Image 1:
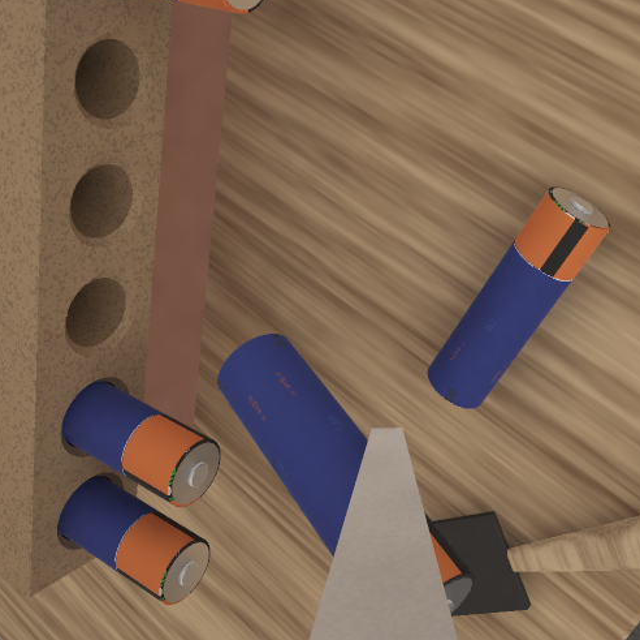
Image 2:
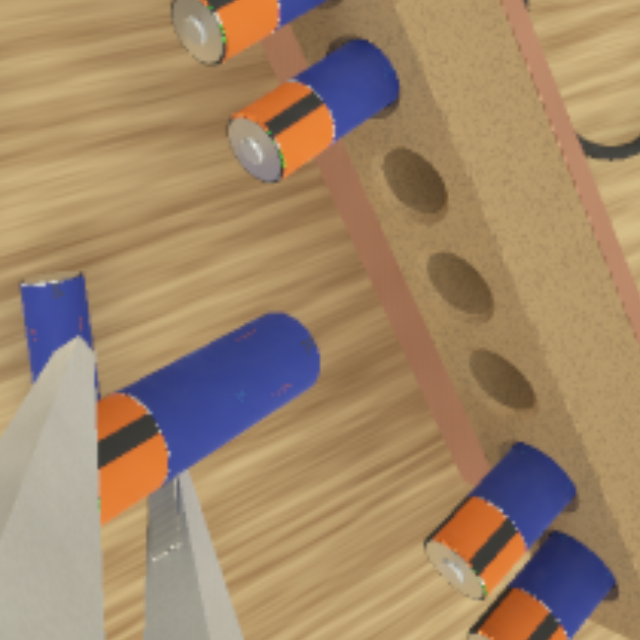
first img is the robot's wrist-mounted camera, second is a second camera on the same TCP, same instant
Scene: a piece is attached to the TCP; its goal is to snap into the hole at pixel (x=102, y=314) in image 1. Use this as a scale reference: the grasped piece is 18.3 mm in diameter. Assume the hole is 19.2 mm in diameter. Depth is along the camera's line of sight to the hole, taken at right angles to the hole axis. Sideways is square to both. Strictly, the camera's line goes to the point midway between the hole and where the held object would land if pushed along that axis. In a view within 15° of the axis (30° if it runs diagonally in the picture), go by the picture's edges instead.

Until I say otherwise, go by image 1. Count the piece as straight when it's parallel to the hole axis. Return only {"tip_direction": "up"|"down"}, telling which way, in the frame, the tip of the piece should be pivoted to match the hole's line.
{"tip_direction": "down"}

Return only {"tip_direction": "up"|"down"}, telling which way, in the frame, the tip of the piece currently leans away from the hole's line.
{"tip_direction": "up"}

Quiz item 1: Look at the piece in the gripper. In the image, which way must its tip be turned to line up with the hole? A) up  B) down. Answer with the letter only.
B

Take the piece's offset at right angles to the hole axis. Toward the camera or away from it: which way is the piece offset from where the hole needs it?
Toward

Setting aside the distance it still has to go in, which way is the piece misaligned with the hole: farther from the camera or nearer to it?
Nearer

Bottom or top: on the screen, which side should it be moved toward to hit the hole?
bottom

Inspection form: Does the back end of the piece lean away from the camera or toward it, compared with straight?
The back end leans 5° toward the camera.

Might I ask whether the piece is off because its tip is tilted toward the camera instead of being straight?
No

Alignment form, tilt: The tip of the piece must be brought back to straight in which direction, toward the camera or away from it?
The tip must be brought back 5° toward the camera.
